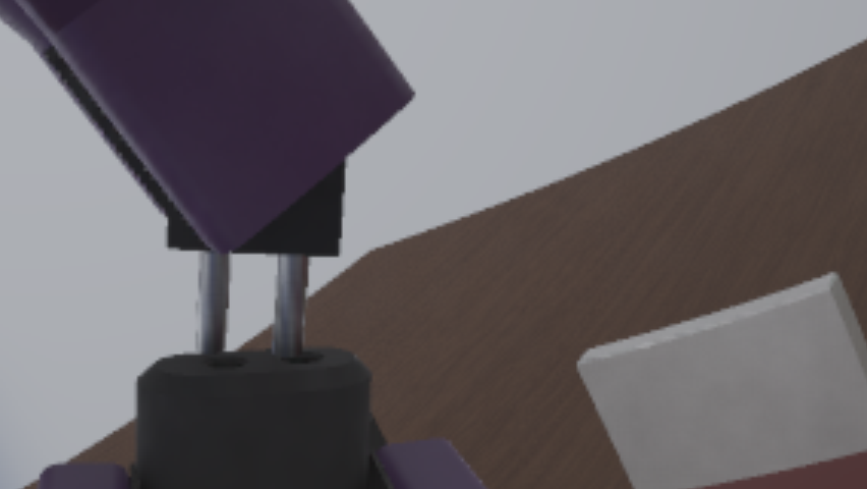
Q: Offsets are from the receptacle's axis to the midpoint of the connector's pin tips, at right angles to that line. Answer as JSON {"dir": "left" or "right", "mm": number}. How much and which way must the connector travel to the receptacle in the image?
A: {"dir": "right", "mm": 2}

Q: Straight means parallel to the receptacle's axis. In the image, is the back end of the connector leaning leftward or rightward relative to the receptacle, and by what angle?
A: Rightward, 3°

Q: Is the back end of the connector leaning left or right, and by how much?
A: Right, 3°

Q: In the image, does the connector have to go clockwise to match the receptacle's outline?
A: No.

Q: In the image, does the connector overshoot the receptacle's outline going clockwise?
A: Yes.

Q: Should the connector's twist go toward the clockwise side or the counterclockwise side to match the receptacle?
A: counterclockwise

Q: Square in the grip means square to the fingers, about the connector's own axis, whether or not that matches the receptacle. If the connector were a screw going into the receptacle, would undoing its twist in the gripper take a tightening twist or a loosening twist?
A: It would take a loosening twist of 18 degrees.

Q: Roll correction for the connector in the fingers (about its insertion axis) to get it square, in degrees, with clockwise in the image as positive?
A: -18°

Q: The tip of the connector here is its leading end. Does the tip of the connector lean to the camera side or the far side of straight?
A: It leans to the far side, by 11°.
